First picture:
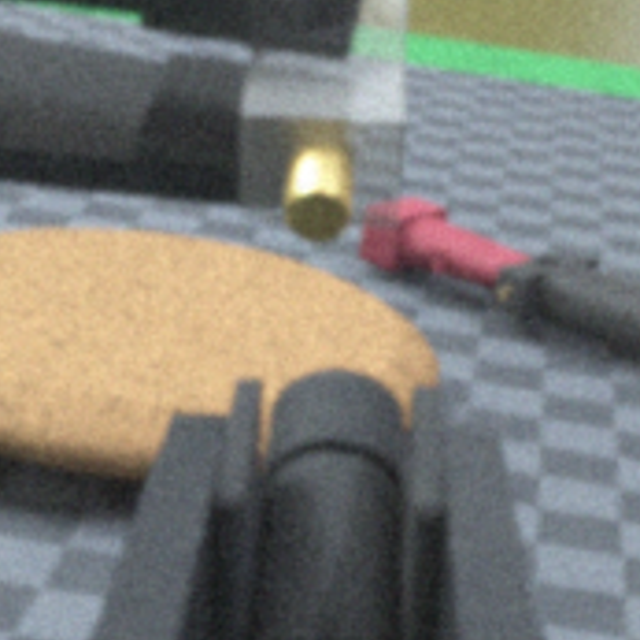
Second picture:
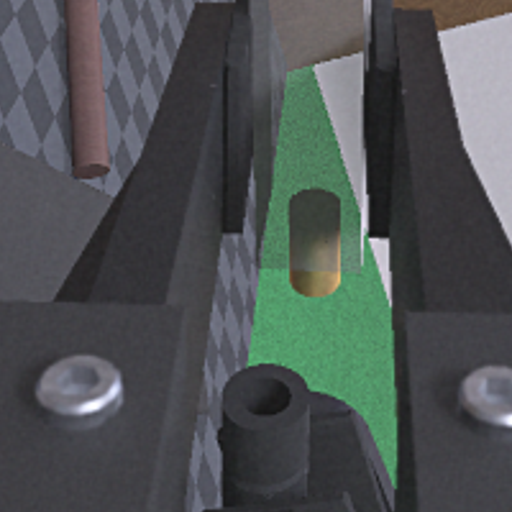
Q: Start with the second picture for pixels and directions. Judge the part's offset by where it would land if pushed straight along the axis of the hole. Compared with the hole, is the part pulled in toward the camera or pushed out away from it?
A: Pulled in

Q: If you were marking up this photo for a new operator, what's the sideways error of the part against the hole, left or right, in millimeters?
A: Right, 5.3 mm

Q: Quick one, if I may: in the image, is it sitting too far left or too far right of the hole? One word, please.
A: right

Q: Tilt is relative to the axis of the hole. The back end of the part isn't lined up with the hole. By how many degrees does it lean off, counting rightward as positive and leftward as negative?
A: -1.8°

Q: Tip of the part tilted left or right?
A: Right
